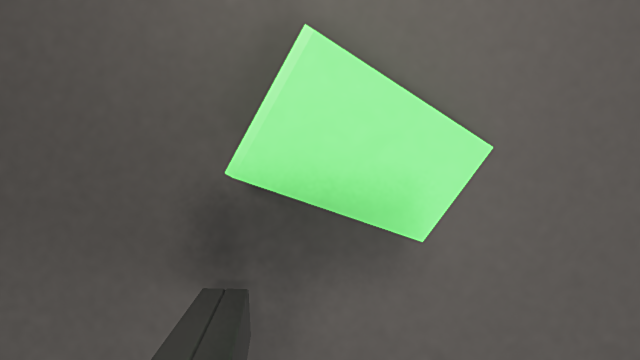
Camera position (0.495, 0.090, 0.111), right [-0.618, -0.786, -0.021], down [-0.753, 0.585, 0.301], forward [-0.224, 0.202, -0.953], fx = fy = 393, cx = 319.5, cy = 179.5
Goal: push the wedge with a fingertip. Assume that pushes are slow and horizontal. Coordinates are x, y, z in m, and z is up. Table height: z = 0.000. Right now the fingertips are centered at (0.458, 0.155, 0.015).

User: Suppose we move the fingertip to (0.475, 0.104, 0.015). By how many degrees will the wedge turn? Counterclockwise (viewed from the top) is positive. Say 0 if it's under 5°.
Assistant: 0

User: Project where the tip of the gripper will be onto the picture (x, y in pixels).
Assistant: (333, 158)

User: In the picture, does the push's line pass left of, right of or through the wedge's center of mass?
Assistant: Through it

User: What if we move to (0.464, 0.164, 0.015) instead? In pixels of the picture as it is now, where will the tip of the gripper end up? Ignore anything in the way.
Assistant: (193, 310)

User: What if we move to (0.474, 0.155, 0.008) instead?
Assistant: (196, 257)
